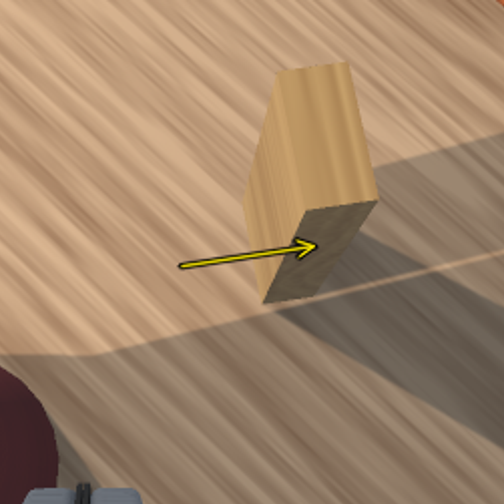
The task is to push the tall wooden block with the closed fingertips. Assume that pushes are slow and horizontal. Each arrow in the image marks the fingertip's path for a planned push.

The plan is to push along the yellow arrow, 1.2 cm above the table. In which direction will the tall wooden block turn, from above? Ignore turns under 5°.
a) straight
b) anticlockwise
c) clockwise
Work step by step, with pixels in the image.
The push goes from (181, 266) to (313, 246).
In the image, it goes mostly right.
The center of mass is at (298, 201). Projected to the push's height, it's at (283, 235).
The push's line passes below the center of mass.
Pushing right, below the center of mass, turns it counterclockwise.
Answer: b
